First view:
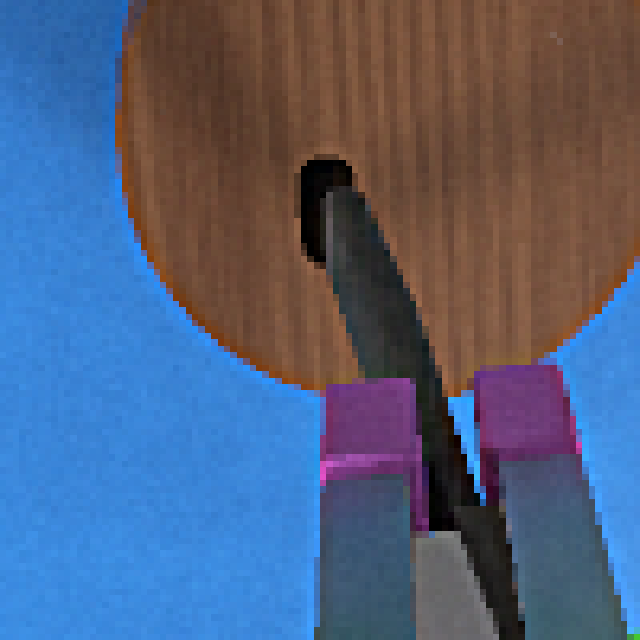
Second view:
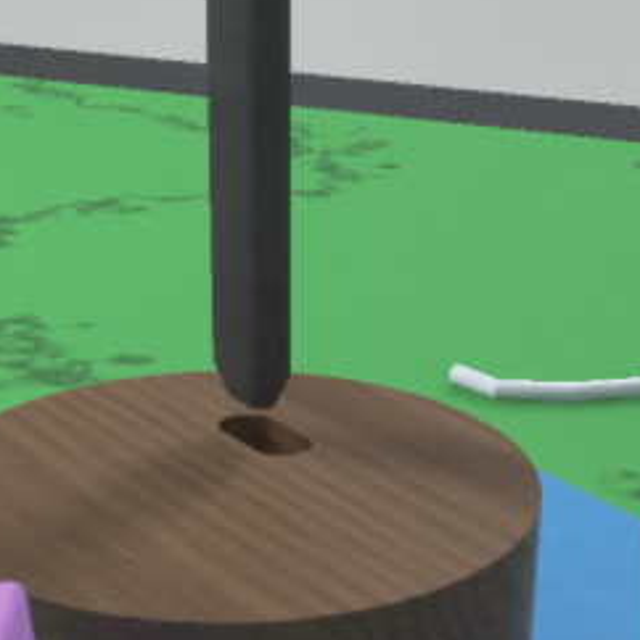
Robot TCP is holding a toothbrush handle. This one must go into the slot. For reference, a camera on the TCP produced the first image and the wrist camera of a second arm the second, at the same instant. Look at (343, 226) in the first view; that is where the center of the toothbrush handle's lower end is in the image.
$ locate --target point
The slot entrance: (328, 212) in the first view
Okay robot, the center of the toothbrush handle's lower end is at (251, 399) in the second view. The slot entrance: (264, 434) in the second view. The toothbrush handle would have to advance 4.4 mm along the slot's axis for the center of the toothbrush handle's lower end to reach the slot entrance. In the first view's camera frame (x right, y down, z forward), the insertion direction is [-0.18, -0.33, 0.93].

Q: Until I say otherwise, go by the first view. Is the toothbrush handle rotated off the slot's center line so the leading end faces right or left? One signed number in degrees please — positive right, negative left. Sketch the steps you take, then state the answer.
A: Leading end at (343, 226)
50 mm back along its center line: (394, 354)
If it were straight, that would be at (394, 354)
The difference has a component of 0.0 px right
At about 10.26 px/mm, that's 0.0 / 10.26 = 0.0 mm
Its tail end leans asin(0.0 / 50) = 0° that way
So: 0
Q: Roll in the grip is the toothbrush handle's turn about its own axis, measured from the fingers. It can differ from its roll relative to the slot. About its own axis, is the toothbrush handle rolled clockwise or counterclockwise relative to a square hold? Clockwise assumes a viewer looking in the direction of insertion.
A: clockwise
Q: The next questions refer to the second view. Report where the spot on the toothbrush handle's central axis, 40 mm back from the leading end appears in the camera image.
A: (248, 52)
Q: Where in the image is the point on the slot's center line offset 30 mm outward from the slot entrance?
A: (263, 185)
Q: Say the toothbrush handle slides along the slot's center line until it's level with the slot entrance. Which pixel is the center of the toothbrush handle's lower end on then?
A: (251, 434)
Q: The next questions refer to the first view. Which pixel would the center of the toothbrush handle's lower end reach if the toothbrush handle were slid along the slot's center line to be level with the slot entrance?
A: (339, 217)
